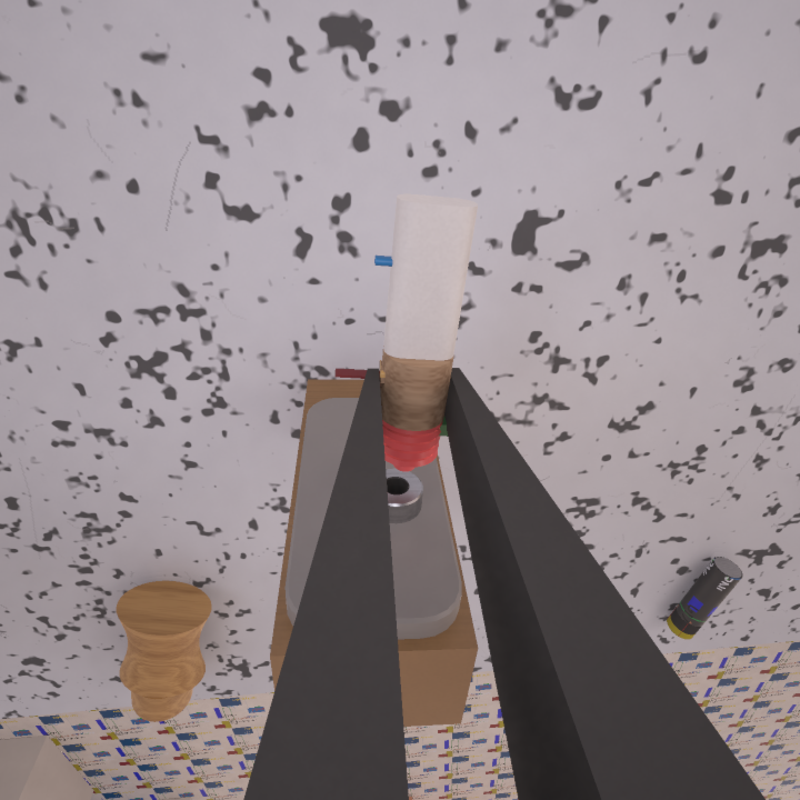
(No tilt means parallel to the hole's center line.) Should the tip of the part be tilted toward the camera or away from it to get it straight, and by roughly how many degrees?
Away from the camera, 2°
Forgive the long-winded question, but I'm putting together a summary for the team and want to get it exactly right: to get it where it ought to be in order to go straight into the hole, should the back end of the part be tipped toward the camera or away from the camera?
Toward
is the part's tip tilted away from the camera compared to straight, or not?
no
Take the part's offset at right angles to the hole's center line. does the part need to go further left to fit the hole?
yes
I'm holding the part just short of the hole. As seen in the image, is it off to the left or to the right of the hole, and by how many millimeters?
To the right, 2 mm
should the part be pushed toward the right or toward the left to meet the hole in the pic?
toward the left
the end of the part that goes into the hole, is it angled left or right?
left
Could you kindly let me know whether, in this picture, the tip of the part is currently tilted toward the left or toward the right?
The tip is tilted toward the left.
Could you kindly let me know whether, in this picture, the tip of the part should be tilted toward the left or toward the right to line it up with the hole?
The tip should be tilted toward the right.
